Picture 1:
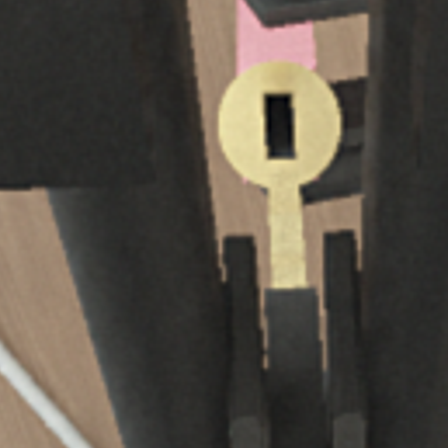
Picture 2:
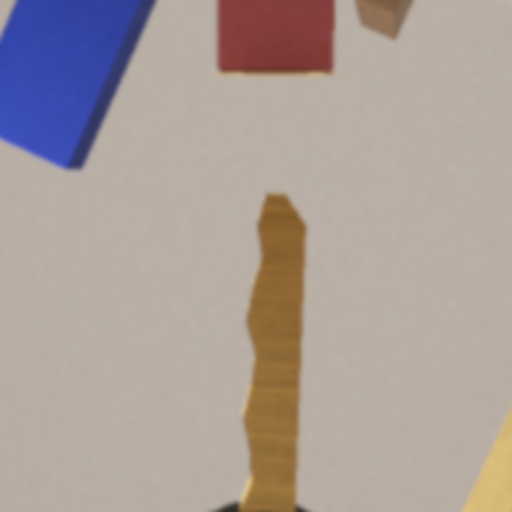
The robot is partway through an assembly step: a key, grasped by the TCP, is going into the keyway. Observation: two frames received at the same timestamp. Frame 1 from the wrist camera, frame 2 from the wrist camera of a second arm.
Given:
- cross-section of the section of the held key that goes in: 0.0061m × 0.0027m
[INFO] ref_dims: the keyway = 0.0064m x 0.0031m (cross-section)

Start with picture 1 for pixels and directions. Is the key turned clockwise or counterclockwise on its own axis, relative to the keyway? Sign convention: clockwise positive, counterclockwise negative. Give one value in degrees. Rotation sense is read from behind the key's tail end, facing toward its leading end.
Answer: 0
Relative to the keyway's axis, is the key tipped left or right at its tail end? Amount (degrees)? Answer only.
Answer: 0°
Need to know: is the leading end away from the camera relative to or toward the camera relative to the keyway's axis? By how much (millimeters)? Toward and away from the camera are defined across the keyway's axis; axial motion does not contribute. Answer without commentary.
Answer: 0 mm
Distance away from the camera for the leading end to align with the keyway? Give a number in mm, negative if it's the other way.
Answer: 0
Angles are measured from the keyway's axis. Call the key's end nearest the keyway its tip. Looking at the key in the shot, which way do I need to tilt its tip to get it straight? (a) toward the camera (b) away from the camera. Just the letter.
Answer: a
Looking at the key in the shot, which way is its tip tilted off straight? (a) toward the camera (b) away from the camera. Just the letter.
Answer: b
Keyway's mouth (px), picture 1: (279, 126)
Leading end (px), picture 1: (283, 182)
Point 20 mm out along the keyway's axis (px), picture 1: (284, 228)
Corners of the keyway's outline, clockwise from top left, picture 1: (261, 92), (293, 91), (296, 159), (265, 160)
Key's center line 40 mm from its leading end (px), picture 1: (297, 423)
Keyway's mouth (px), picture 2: (275, 74)
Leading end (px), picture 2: (275, 193)
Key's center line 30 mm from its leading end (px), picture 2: (264, 493)
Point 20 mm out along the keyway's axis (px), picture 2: (275, 279)
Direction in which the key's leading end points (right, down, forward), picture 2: [0.04, -1.00, -0.08]
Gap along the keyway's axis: 11 mm
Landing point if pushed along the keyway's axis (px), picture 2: (275, 74)
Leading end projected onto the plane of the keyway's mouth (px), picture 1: (280, 126)
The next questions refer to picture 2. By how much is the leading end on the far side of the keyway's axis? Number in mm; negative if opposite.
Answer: 0
